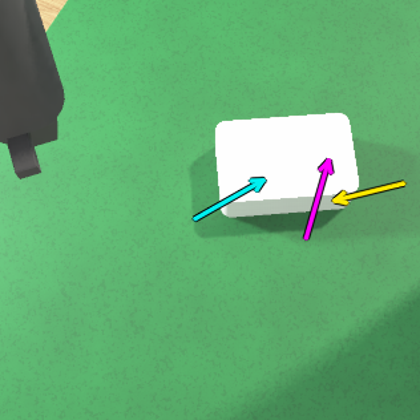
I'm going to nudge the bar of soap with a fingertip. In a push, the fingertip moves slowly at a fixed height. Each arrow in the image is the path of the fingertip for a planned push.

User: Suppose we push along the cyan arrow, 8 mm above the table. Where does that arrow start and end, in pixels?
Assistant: From (195, 218) to (263, 180)

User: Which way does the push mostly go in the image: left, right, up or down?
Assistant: right

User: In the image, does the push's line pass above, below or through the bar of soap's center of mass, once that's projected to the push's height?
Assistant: Through it

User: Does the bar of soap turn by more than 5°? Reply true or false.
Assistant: false
